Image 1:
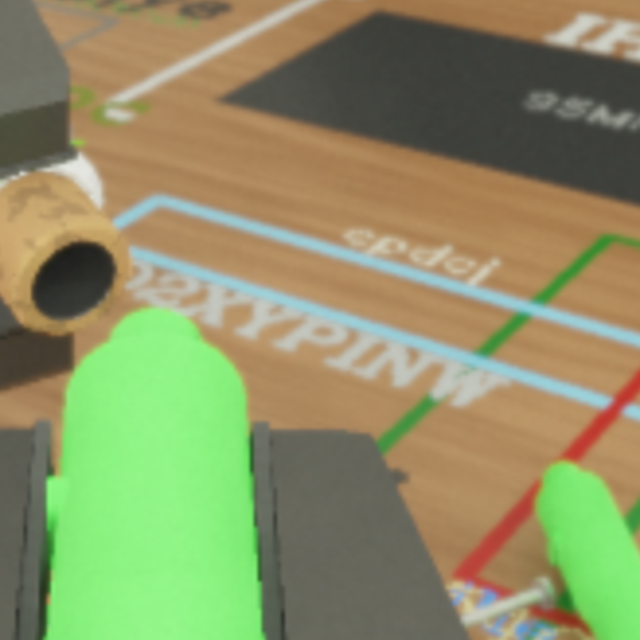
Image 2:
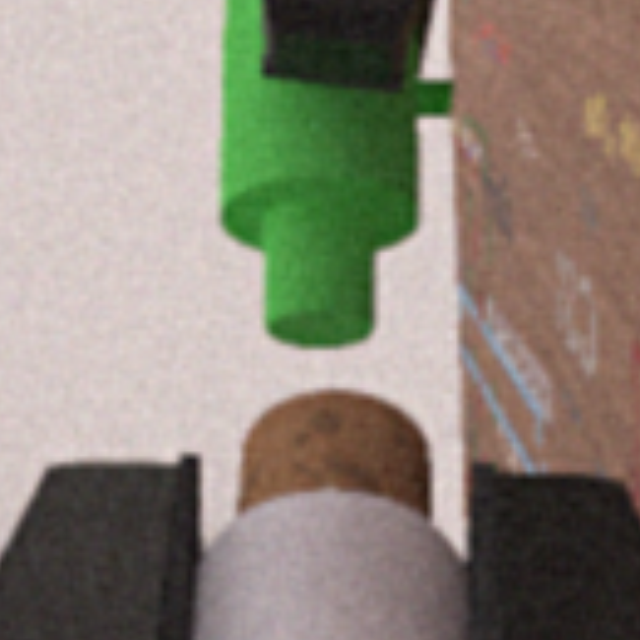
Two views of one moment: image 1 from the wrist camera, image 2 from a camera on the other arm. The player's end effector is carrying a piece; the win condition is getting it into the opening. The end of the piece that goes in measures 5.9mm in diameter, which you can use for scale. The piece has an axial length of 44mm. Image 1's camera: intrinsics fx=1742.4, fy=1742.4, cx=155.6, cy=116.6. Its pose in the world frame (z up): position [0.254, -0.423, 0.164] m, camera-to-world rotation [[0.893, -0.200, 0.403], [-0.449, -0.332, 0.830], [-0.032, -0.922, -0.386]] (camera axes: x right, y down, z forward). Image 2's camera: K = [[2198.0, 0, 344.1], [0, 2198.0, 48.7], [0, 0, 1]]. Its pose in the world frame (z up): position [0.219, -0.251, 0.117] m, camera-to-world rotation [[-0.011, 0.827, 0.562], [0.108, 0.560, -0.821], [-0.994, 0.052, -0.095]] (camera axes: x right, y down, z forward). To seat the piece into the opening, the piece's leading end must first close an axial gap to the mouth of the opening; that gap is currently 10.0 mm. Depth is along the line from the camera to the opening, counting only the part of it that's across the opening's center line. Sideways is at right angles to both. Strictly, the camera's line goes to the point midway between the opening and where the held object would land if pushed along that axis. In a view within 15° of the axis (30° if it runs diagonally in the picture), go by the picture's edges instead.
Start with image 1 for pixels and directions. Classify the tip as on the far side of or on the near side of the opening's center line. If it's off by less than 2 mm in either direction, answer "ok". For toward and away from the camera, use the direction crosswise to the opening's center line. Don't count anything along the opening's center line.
ok
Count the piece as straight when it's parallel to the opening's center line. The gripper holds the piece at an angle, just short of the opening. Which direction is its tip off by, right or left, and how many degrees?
Right, 22 degrees
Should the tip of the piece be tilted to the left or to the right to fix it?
The tip should be tilted to the left.
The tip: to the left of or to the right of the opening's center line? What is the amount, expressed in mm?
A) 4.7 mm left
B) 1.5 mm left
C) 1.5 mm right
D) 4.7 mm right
C
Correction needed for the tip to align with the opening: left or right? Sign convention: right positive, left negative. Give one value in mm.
-1.5
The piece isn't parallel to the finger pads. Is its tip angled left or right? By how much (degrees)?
0°
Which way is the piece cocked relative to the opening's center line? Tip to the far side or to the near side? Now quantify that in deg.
Far side, 16°
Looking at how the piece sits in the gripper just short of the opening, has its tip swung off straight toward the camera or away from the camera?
Its tip has swung 16° away from the camera.
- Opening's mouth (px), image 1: [74, 281]
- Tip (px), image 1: [155, 345]
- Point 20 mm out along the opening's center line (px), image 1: [214, 457]
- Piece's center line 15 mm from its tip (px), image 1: [155, 502]
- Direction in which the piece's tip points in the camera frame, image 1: [0.00, -0.46, 0.89]
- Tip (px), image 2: [320, 330]
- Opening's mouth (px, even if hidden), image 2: [336, 453]
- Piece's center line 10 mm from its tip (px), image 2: [320, 156]
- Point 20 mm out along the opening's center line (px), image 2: [343, 195]
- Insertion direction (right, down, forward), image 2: [-0.02, 0.56, -0.83]
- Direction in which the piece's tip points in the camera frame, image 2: [0.01, 0.88, -0.48]
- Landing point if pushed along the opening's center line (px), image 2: [315, 469]
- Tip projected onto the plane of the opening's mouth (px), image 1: [89, 264]
